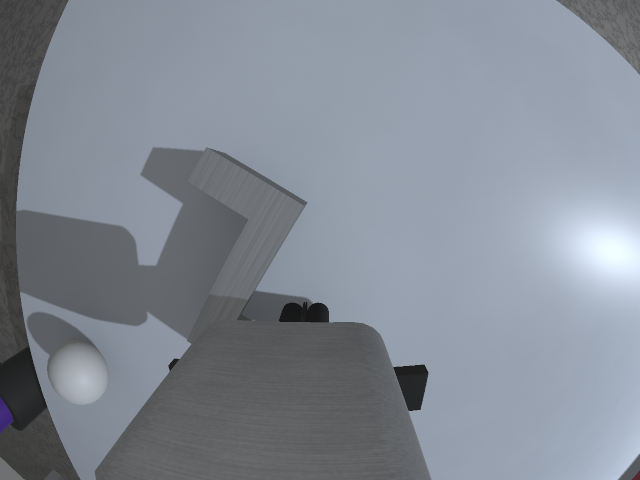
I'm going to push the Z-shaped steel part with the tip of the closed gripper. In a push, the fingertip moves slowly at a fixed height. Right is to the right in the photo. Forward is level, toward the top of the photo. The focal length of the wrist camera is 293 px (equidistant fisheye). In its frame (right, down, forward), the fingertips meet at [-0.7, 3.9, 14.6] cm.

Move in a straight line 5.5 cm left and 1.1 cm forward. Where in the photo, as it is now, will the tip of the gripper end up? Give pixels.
[202, 293]

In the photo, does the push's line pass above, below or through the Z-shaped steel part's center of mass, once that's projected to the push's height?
Below it

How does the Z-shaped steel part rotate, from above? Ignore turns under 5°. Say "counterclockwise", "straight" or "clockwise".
clockwise

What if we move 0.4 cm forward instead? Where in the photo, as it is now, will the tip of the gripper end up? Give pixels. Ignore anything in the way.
[305, 309]
